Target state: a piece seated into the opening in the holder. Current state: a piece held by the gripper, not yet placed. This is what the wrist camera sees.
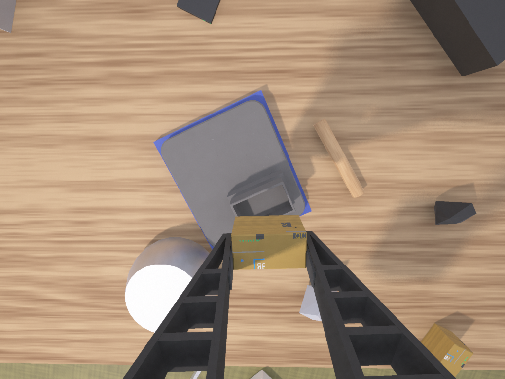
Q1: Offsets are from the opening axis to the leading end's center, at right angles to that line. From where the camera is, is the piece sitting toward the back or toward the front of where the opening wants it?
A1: back
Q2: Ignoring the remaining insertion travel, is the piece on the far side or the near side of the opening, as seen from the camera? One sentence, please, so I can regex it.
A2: It is on the far side.
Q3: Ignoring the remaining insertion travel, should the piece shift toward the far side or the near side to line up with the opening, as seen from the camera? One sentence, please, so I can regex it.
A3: It should shift toward the near side.
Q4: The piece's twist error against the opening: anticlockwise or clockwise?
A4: The twist error is clockwise.
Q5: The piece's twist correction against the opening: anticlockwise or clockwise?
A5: The twist correction is anticlockwise.
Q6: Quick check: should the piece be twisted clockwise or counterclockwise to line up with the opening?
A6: counterclockwise
